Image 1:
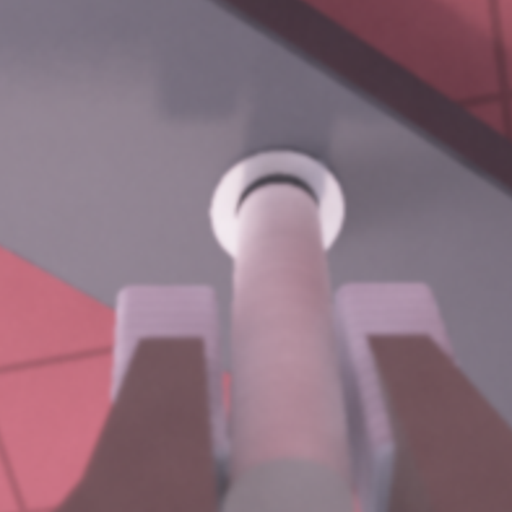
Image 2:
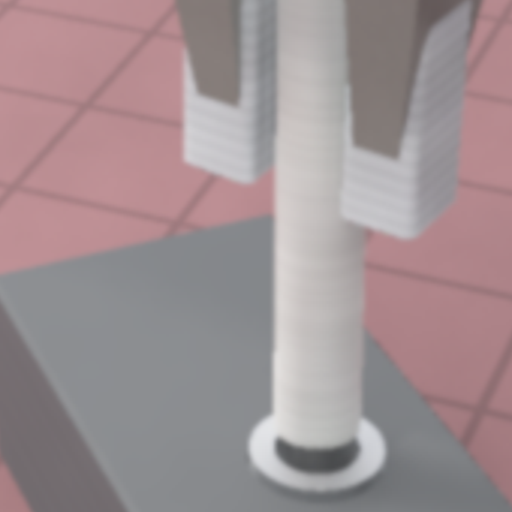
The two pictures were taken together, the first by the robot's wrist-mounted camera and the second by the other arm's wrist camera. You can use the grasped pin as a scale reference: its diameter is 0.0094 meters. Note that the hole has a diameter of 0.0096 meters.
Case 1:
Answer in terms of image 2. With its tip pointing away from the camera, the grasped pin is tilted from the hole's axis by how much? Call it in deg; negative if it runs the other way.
-6
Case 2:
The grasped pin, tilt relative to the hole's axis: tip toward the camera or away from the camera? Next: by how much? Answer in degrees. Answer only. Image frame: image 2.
Toward, 6 degrees
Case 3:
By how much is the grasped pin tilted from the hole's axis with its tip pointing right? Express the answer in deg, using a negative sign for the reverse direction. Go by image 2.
1
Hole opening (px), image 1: (277, 212)
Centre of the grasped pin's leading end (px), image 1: (279, 223)
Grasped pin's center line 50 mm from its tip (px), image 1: (288, 468)
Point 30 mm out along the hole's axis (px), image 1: (304, 353)
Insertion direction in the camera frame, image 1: [-0.01, -0.43, 0.90]
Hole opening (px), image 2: (317, 447)
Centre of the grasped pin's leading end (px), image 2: (317, 424)
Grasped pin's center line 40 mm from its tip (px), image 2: (323, 87)
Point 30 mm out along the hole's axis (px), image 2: (326, 217)
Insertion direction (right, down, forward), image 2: [0.00, 0.84, 0.54]
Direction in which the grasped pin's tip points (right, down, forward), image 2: [0.02, 0.89, 0.45]
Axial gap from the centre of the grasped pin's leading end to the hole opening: 3 mm
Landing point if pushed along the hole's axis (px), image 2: (316, 446)
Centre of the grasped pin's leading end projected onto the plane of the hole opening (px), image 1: (277, 212)
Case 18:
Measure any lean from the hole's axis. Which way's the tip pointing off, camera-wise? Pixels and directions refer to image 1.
Away from the camera.
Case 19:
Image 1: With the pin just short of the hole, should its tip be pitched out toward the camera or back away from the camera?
Out toward the camera
